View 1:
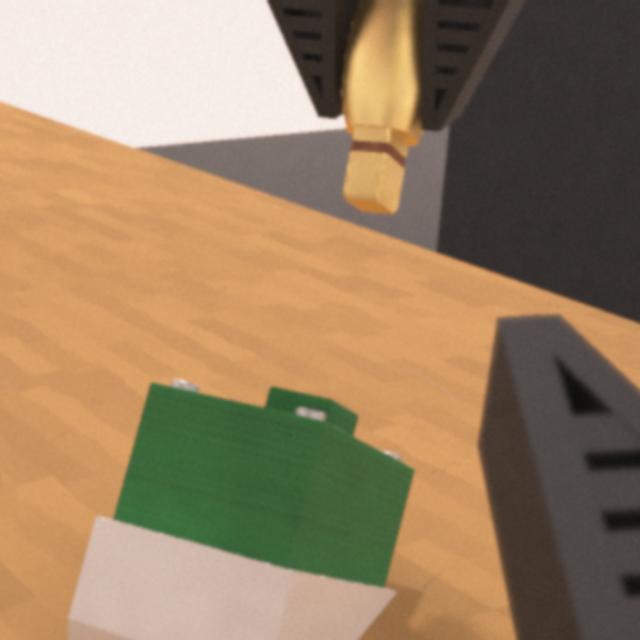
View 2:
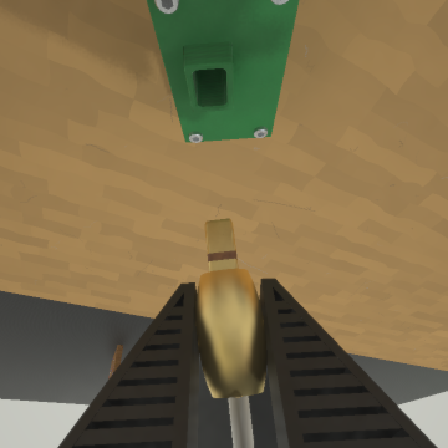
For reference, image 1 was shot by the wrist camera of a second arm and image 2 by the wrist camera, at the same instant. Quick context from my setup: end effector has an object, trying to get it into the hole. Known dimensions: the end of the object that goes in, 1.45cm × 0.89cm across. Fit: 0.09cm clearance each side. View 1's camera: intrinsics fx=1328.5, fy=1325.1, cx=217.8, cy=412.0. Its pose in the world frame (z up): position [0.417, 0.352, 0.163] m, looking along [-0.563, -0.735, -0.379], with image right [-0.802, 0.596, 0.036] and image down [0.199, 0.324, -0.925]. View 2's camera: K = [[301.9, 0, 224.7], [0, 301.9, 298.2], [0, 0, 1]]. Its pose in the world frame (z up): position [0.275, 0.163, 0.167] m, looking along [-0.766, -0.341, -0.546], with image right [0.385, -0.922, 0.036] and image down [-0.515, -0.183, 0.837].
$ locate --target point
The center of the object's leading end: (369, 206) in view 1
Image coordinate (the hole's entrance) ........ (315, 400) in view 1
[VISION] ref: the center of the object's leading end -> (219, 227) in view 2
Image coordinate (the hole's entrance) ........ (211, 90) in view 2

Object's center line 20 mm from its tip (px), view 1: (384, 120)
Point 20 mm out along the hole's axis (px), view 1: (338, 315)
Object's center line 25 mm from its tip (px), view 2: (227, 302)
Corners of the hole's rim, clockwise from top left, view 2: (191, 72), (226, 69), (227, 106), (198, 108)
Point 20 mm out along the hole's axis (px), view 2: (214, 148)
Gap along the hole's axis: 46 mm
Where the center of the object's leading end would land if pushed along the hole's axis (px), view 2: (211, 94)
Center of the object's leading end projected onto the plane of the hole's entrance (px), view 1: (317, 401)

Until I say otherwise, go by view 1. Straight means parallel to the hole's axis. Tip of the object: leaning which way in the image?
Right

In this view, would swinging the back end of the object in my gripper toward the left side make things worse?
Yes

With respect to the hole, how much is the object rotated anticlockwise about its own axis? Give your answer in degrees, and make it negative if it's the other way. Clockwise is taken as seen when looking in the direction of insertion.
-1

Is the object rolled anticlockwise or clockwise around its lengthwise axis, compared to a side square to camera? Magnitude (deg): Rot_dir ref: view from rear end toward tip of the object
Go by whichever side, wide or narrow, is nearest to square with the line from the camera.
20° clockwise

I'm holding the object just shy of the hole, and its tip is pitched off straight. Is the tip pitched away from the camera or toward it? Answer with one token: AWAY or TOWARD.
AWAY

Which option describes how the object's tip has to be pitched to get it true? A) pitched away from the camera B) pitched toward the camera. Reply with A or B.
B
